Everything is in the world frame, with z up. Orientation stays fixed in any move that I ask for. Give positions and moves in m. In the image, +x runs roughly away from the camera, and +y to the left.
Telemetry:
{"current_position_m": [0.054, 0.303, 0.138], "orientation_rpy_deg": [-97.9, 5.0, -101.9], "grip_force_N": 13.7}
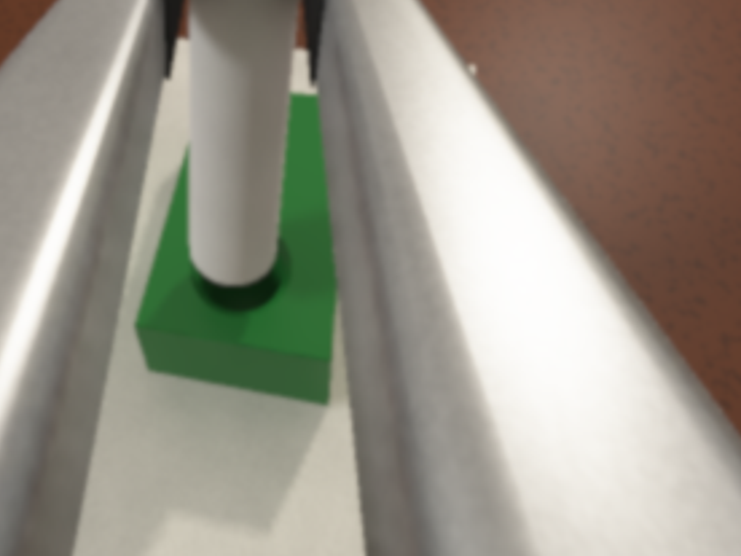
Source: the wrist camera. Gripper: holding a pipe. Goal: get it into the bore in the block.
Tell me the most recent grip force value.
13.7 N
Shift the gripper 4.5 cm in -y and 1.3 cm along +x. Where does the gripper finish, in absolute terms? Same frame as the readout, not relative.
[0.067, 0.258, 0.138]
